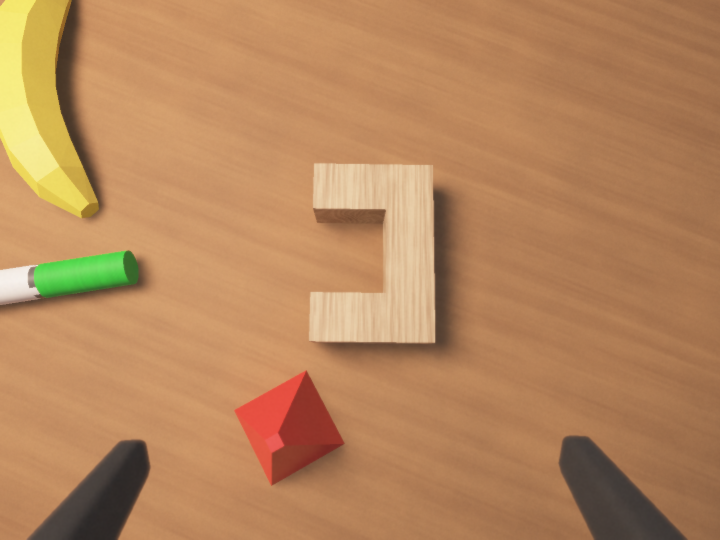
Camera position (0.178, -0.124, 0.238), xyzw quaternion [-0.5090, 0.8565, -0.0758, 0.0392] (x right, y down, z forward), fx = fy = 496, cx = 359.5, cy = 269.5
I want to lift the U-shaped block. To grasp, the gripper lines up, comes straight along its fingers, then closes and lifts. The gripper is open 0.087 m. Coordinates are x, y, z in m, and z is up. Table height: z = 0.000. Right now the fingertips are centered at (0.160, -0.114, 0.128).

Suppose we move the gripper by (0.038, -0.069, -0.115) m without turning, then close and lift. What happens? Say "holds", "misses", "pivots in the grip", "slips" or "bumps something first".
holds

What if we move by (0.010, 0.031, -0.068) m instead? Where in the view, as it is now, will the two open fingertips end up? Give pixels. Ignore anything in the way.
(134, 436) and (389, 433)

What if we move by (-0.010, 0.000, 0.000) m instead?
(168, 500) and (586, 495)
